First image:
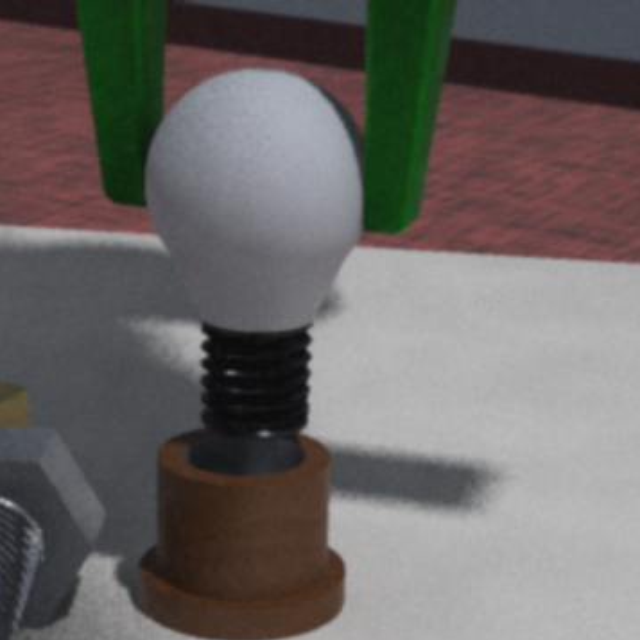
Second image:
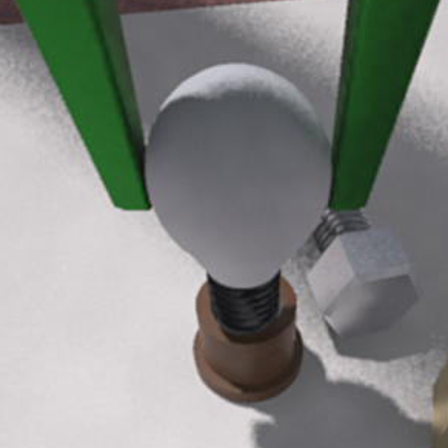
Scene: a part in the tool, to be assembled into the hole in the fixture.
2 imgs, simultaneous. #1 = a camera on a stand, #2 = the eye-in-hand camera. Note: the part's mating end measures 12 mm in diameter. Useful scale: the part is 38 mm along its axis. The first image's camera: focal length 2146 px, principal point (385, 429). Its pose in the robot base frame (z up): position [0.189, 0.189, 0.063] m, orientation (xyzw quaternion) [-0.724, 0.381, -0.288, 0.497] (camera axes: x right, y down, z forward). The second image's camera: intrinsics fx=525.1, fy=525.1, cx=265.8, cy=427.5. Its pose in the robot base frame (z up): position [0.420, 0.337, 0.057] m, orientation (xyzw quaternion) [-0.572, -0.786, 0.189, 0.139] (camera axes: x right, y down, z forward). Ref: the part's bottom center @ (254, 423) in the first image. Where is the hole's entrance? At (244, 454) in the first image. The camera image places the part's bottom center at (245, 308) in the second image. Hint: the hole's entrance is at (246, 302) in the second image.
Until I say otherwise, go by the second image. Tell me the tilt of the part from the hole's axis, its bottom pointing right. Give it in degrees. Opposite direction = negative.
0
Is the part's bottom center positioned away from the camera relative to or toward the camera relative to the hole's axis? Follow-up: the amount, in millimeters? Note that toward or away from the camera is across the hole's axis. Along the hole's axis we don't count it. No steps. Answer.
3 mm toward
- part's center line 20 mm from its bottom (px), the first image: (258, 242)
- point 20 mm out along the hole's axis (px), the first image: (247, 273)
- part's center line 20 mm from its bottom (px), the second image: (241, 215)
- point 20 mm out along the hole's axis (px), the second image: (242, 211)
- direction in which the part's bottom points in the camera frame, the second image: [-0.01, 0.44, 0.90]
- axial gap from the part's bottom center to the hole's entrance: 2 mm
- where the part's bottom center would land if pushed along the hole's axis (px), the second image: (245, 317)
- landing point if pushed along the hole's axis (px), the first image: (254, 444)
